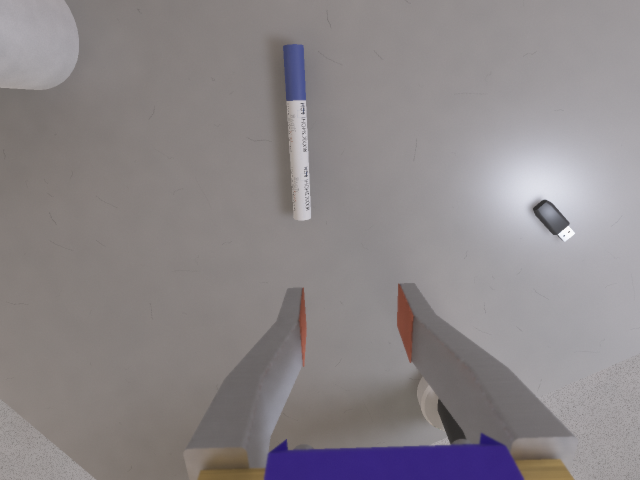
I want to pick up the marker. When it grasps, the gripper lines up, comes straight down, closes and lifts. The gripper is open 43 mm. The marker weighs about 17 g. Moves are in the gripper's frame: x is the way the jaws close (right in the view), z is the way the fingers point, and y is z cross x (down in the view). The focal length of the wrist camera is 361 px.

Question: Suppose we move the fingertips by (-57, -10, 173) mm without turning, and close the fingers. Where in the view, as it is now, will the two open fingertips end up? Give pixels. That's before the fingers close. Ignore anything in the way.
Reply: (249, 202) and (297, 199)

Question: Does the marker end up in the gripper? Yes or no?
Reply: No
